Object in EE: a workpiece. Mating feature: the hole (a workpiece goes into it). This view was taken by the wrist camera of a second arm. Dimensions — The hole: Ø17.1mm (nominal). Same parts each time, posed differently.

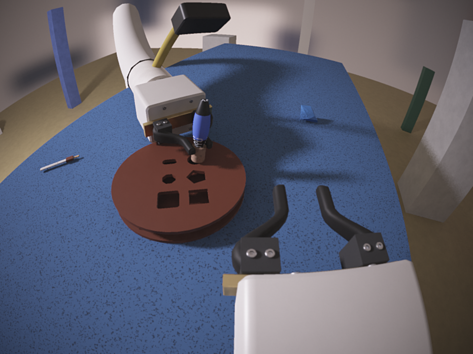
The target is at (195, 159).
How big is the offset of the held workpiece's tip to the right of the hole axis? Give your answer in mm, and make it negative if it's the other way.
3
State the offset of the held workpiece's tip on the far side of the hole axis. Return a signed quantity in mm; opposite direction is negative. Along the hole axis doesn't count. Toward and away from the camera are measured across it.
-3
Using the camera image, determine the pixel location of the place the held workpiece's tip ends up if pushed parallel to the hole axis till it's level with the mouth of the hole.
(197, 161)

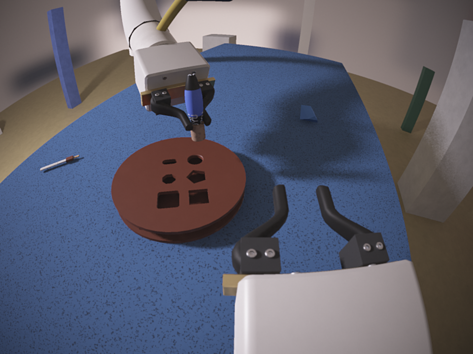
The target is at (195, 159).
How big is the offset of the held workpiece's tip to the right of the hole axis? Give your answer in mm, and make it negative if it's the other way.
5
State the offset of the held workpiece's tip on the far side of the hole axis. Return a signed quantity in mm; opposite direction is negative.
2
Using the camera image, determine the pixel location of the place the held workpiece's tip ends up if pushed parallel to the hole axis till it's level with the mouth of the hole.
(199, 157)

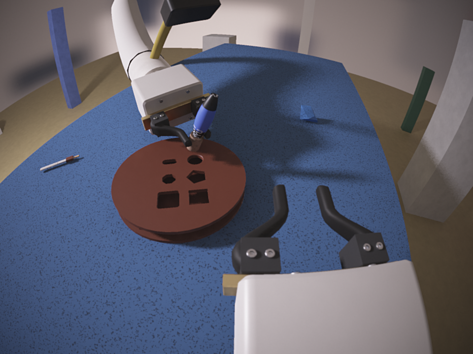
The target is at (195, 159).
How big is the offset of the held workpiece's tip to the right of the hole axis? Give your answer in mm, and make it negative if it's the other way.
-2
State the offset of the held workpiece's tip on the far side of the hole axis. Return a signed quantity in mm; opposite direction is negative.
7
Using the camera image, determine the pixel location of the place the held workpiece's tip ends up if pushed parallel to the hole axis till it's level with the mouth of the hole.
(193, 156)

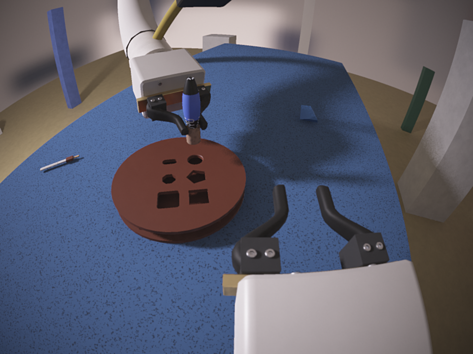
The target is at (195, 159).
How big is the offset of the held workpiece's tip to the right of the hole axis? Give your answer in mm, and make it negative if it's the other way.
0
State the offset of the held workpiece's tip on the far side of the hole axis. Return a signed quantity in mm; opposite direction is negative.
0
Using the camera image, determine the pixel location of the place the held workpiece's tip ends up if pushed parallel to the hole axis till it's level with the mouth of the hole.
(195, 159)

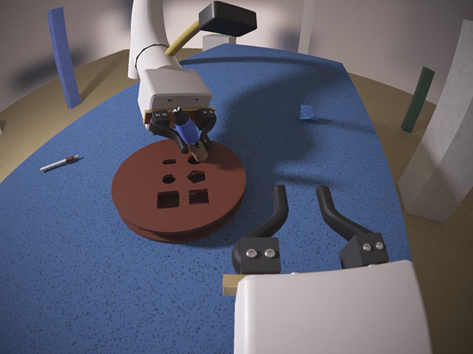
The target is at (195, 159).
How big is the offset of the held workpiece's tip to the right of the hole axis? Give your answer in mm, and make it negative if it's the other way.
8
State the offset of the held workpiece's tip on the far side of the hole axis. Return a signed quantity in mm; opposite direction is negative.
0
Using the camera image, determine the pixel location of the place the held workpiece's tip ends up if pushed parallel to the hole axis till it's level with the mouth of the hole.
(202, 158)

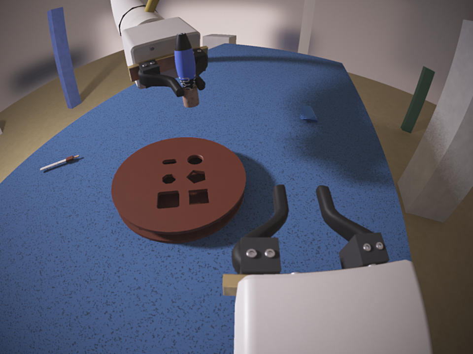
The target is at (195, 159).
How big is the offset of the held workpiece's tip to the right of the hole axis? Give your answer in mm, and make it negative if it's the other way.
0
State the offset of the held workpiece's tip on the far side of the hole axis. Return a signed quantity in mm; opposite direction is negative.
0
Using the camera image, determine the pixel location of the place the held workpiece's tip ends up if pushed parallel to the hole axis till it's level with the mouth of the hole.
(195, 159)

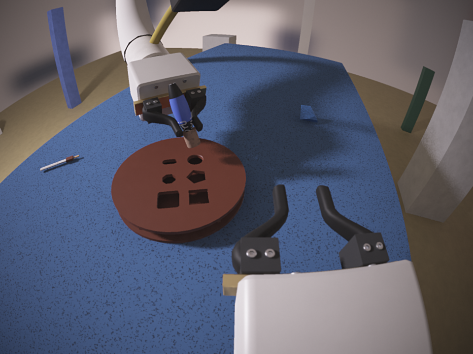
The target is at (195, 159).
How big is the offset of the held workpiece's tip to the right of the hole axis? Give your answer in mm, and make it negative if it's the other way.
0
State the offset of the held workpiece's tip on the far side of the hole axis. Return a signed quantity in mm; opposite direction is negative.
0
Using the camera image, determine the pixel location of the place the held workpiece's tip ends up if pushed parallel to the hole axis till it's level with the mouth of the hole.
(195, 159)

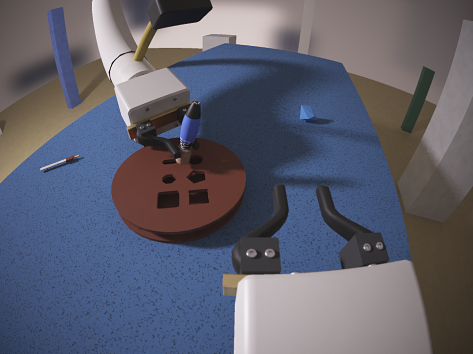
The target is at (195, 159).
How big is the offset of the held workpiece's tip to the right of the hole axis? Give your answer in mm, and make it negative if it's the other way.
-14
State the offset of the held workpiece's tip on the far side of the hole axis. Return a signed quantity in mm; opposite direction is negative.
-7
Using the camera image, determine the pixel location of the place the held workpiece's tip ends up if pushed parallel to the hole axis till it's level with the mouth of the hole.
(182, 164)
